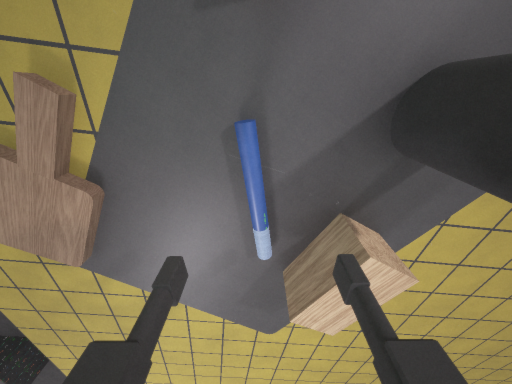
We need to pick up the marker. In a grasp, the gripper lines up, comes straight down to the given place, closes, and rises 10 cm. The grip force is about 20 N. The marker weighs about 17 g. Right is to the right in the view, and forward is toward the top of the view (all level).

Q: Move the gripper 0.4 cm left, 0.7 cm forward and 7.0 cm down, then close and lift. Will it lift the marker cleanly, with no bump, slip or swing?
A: Yes

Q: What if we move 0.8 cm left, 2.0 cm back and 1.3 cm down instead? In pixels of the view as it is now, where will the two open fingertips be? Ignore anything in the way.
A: (185, 270) and (310, 268)

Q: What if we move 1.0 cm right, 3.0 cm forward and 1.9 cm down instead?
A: (202, 208) and (348, 206)

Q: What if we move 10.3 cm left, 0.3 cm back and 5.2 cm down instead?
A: (90, 218) and (194, 216)

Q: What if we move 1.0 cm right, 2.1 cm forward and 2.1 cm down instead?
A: (205, 218) and (343, 216)

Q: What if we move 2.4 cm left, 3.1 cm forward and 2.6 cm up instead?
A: (95, 267) and (315, 264)

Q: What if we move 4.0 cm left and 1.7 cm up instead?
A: (102, 292) and (272, 290)

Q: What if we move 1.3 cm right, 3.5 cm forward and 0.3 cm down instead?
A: (200, 218) and (371, 216)

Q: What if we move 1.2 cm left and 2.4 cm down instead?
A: (180, 239) and (305, 237)
